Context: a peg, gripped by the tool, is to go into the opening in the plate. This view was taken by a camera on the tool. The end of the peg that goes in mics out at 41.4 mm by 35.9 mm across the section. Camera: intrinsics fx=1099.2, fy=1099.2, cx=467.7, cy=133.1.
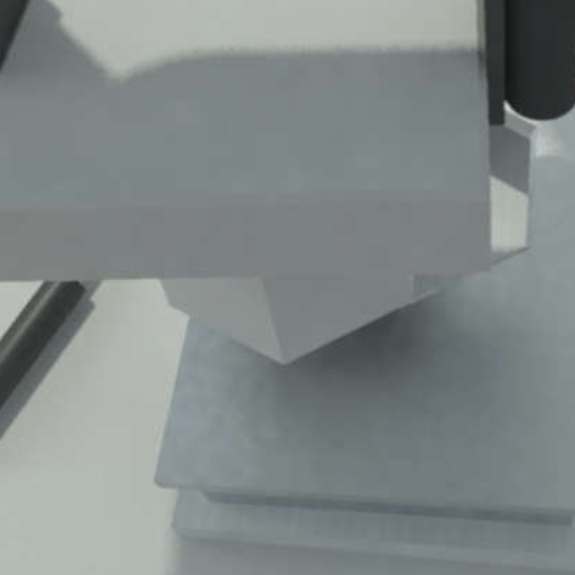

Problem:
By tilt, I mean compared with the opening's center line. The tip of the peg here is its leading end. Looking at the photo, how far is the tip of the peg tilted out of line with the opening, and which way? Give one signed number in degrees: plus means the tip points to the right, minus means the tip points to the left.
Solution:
-5°
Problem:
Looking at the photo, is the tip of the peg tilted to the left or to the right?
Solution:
To the left.
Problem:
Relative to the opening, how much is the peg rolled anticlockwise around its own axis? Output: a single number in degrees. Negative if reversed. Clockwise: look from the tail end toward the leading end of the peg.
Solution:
5
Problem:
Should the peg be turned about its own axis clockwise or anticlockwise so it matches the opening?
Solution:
Clockwise
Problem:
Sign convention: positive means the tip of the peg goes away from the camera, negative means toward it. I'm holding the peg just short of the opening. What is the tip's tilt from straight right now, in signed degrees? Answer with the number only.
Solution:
-11
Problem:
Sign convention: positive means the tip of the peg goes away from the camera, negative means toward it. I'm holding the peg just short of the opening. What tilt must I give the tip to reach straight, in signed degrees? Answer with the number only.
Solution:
11
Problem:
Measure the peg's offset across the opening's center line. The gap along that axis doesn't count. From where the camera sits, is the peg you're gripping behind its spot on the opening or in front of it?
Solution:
In front
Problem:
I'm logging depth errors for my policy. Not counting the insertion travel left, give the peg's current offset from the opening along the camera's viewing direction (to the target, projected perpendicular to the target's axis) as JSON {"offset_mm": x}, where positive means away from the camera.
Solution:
{"offset_mm": -12}
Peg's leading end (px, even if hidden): x=298, y=250
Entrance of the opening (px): x=415, y=180
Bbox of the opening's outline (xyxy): [297, 78, 530, 293]
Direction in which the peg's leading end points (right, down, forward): [0.02, 0.68, 0.73]
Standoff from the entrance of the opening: 11 mm
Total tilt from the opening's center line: 12°
